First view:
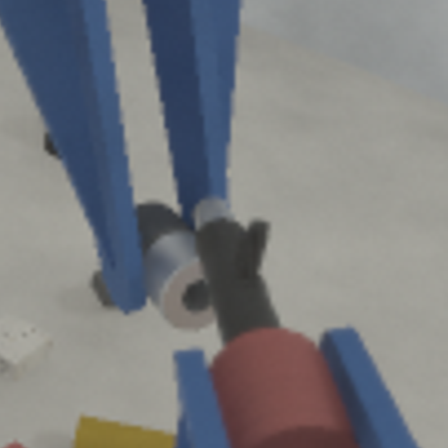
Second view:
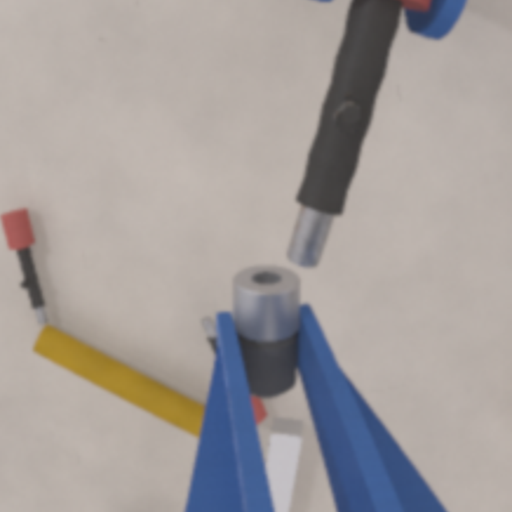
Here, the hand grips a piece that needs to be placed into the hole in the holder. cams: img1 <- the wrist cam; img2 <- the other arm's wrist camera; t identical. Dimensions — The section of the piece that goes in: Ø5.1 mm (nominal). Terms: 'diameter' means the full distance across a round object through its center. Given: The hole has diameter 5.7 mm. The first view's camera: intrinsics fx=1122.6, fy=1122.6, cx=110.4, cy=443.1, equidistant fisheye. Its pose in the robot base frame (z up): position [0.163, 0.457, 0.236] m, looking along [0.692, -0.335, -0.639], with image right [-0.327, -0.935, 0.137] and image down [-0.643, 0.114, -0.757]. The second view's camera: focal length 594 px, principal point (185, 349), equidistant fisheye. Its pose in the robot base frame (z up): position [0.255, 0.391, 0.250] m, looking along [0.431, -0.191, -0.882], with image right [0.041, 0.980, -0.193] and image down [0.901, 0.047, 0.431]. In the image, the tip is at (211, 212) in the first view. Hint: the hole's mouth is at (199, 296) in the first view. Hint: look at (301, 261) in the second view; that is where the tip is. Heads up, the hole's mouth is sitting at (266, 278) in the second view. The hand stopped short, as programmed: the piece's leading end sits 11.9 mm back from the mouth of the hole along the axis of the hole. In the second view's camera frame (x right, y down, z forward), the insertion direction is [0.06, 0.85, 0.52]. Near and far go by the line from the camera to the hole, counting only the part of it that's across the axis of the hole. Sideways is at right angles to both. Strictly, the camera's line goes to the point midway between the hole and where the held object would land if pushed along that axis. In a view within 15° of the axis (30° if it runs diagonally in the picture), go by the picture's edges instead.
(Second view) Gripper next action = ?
Swing the piece's rear end 15° left and 3° toward the camera, pivoting on its tip. Shift the piece 5.7 mm left and 19.6 mm away from the camera. Then slide it straight in.
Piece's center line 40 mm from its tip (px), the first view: (267, 383)
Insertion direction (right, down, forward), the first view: [-0.34, -0.56, 0.76]
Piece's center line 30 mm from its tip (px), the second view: (361, 60)
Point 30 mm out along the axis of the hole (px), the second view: (264, 115)
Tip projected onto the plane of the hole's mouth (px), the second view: (299, 332)
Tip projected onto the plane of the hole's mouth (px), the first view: (176, 179)
